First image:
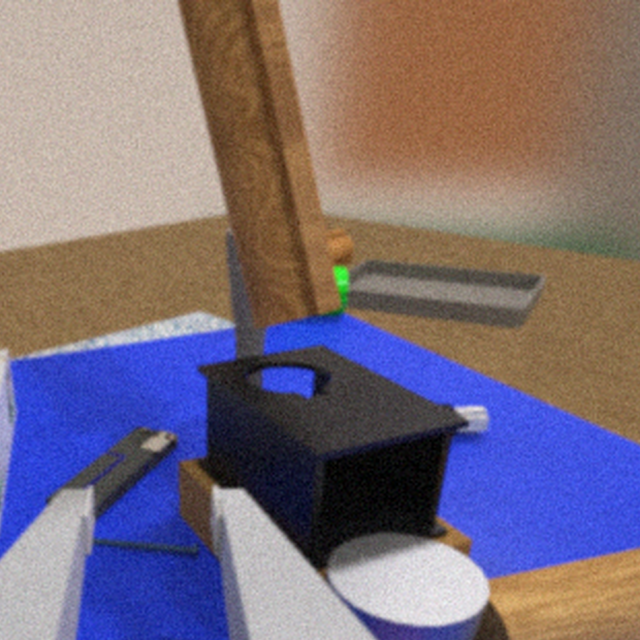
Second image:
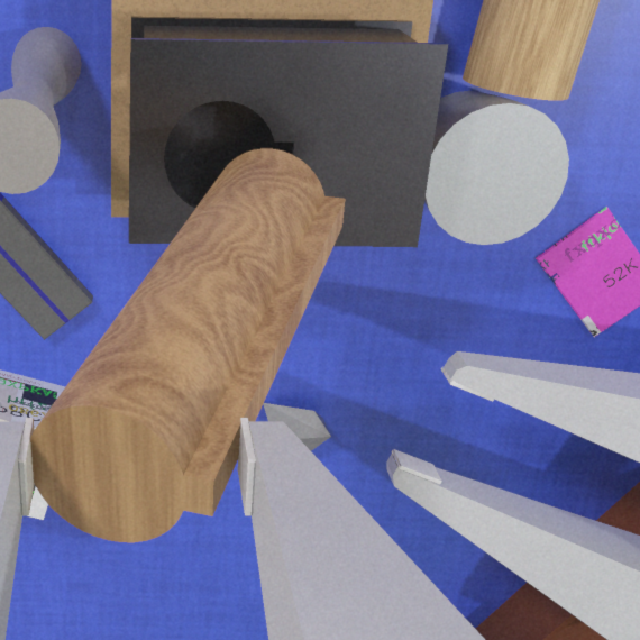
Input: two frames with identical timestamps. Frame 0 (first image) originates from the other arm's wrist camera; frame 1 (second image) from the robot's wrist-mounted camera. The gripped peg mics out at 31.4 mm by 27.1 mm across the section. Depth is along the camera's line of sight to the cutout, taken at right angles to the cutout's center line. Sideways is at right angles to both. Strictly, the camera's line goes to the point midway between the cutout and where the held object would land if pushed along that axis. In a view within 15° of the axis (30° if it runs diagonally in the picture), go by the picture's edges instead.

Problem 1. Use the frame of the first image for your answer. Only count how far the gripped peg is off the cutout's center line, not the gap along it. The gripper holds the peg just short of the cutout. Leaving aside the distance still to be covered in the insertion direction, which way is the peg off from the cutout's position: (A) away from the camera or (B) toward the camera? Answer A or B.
B
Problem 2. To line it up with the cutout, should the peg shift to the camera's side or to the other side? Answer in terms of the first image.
the other side
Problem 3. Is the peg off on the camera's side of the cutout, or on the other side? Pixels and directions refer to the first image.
the camera's side
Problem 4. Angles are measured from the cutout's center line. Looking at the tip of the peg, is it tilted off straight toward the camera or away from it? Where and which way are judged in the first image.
Toward
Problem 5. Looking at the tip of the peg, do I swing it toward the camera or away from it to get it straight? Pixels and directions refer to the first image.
Away
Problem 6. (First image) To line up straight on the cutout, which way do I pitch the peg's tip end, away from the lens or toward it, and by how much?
Away from the lens, 13°
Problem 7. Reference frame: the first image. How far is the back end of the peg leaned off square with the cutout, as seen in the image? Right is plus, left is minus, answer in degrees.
-16°
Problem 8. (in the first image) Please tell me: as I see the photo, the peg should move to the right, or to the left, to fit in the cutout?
To the left
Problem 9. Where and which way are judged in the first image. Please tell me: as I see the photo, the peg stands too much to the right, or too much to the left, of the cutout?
Too much to the right
